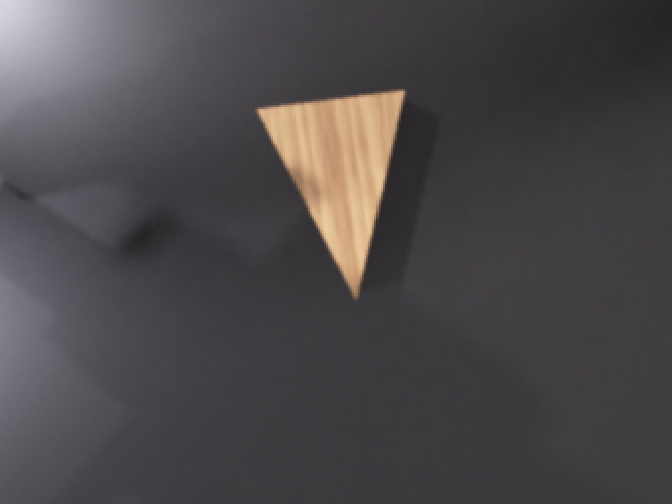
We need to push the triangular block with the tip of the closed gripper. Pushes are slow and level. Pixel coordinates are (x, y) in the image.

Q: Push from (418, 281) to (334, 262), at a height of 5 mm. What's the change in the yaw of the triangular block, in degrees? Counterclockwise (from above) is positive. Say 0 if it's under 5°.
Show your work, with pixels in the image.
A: In the image, it goes mostly left.
The center of mass is at (340, 167).
The push's line passes below the center of mass.
Pushing left, below the center of mass, turns it clockwise.
Answer: -31
